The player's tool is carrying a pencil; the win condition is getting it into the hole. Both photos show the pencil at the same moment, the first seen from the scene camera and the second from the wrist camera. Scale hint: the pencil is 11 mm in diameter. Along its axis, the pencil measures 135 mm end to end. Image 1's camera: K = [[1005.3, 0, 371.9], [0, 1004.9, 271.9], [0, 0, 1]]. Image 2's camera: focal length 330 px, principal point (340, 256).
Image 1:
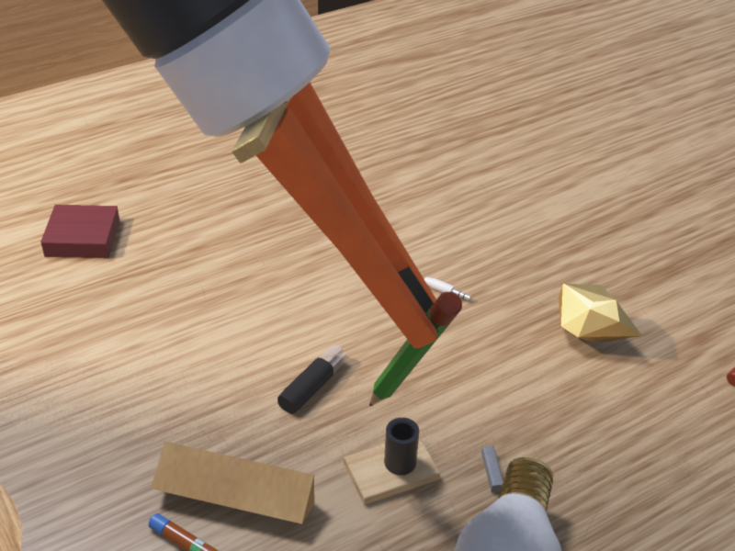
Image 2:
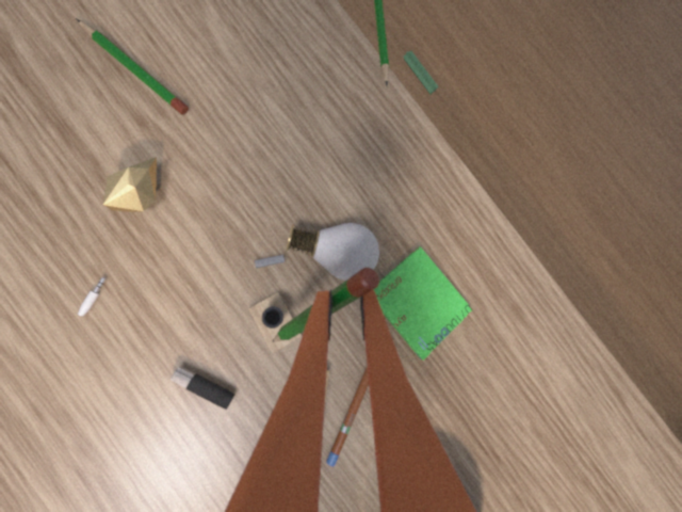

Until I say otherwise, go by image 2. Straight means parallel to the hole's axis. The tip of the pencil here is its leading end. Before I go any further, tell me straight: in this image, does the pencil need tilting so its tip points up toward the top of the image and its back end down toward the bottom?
Yes
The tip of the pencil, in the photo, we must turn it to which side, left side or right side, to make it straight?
right
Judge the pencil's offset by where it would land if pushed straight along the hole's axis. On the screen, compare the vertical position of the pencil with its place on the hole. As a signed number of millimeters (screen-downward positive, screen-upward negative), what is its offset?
+18 mm
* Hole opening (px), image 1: (402, 430)
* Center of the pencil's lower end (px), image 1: (370, 405)
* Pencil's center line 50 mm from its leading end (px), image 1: (395, 373)
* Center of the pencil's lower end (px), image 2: (272, 341)
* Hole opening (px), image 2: (272, 317)
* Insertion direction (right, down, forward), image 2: [-0.20, 0.18, 0.96]
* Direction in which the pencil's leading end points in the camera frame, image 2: [-0.49, 0.42, 0.77]
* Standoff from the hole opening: 19 mm
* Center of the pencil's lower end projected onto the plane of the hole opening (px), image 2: (273, 339)
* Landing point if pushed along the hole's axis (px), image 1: (369, 427)
